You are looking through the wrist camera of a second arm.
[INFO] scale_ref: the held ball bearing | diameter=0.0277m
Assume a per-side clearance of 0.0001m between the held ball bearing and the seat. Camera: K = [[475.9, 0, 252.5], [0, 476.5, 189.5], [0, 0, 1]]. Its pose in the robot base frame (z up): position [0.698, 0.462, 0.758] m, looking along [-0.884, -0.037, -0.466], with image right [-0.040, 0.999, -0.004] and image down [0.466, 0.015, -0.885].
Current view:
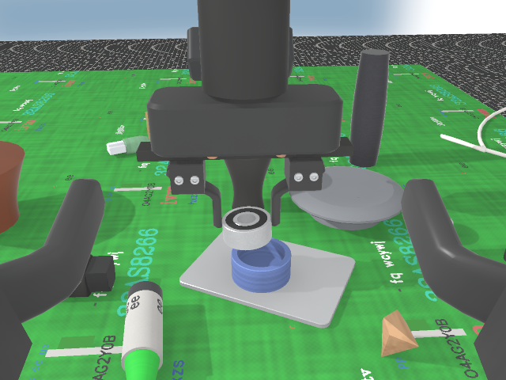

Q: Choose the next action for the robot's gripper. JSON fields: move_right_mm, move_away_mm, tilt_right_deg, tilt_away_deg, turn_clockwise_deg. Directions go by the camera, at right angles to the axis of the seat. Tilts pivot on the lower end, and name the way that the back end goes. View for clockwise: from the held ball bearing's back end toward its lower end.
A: {"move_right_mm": 7.7, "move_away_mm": 0.3, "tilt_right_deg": 3, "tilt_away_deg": 0, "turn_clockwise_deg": 0}
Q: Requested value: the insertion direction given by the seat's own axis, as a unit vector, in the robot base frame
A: [0.00, 0.00, -1.00]
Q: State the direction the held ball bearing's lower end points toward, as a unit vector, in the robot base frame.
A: [-0.01, 0.06, -1.00]
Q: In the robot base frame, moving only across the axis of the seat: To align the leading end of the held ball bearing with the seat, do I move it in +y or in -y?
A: +y
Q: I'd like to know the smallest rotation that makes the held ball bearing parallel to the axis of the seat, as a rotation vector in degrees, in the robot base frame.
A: [-3, 0, 0]
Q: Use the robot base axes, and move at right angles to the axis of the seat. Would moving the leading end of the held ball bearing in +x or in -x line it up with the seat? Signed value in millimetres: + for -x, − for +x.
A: 0.6
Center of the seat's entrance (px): (261, 252)
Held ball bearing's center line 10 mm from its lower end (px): (246, 221)
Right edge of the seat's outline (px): (285, 252)
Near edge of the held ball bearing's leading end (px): (247, 250)
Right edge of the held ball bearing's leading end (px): (271, 234)
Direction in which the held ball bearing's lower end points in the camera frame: [0.06, 0.88, 0.47]
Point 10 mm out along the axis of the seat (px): (261, 238)
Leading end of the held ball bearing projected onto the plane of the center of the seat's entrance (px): (247, 252)
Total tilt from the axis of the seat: 3°
